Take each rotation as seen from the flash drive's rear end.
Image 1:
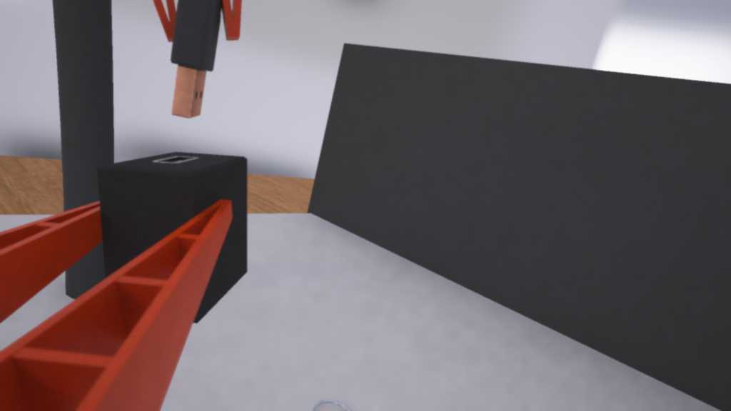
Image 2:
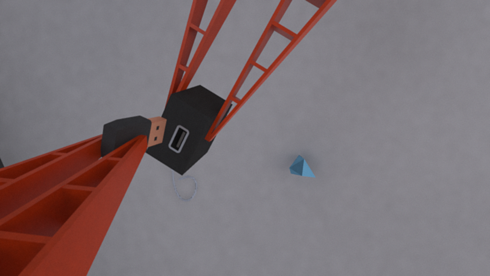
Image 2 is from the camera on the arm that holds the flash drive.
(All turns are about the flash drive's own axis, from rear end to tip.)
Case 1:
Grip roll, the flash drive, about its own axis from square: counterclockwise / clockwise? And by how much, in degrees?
Clockwise, 14°
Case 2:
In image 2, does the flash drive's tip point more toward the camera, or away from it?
Away
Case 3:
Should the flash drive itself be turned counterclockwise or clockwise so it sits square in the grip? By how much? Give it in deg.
Counterclockwise, 14°
